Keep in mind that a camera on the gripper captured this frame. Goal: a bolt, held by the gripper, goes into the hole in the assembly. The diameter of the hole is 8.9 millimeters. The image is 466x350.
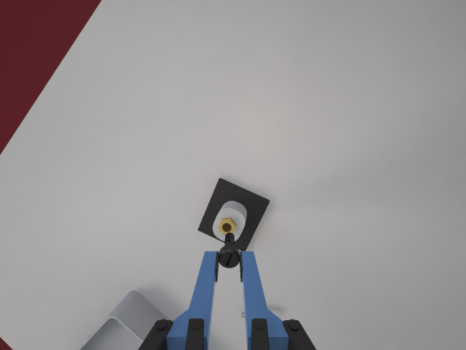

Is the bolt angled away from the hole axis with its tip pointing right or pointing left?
Left
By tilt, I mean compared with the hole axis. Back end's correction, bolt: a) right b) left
b
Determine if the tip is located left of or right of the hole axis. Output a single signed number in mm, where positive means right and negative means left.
4.9
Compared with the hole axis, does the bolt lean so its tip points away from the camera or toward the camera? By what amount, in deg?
2° toward
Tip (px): (229, 236)
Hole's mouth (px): (226, 227)
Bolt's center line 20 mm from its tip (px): (229, 250)
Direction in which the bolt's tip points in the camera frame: [0.00, -0.26, 0.96]
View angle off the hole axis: 26°
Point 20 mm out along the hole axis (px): (222, 237)
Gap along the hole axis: 14.4 mm
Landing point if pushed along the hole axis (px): (232, 229)
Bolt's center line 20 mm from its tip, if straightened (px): (225, 248)
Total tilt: 10°
